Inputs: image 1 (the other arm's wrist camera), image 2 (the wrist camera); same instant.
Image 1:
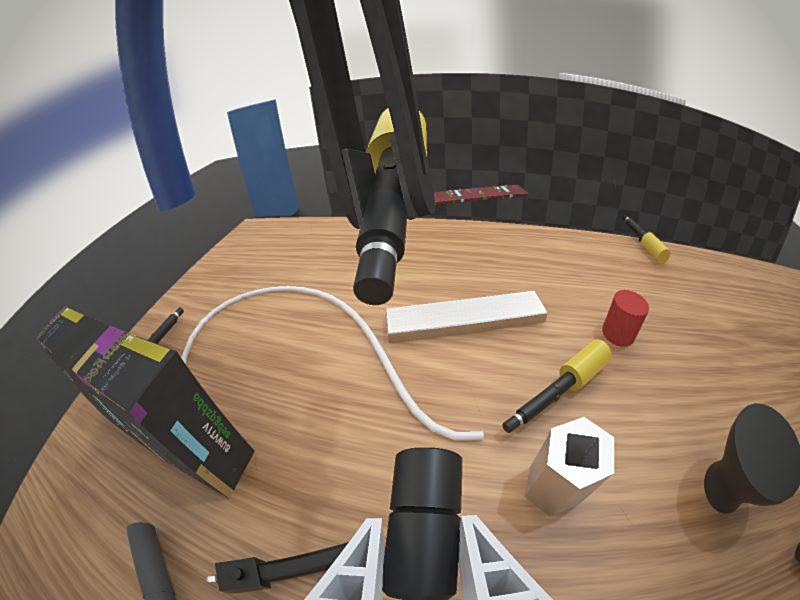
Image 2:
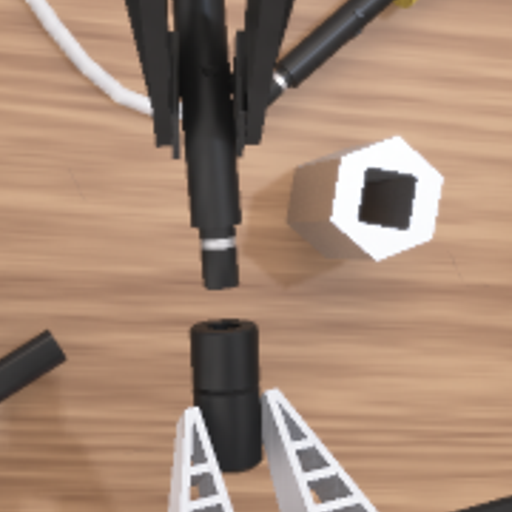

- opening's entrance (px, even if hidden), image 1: (429, 456)
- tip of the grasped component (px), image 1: (372, 292)
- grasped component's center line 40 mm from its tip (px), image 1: (394, 169)
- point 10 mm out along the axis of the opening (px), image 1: (431, 410)
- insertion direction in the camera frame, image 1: [-0.09, 0.73, -0.68]
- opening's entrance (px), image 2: (223, 325)
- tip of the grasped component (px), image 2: (221, 286)
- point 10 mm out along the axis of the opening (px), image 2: (221, 272)
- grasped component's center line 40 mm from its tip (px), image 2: (199, 20)
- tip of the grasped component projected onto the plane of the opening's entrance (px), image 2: (225, 367)
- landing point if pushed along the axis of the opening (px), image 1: (356, 374)
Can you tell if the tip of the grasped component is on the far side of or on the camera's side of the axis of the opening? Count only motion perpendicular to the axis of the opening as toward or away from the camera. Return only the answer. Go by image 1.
camera's side
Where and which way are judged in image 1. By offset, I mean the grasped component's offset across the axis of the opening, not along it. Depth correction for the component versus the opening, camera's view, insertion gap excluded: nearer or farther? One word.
farther
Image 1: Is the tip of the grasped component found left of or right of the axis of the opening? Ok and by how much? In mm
left, 11.4 mm
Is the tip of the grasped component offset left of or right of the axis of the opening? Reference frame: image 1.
left
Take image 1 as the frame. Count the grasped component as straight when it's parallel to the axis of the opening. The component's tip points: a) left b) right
b
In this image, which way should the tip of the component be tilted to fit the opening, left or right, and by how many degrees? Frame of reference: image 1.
Left, 2.0 degrees
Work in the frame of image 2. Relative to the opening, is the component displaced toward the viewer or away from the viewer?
Toward the viewer
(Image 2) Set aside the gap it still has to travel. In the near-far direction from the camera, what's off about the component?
It's too near the camera.
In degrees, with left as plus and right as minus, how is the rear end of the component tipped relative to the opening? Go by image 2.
+2.1°
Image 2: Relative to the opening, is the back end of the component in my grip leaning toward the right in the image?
No
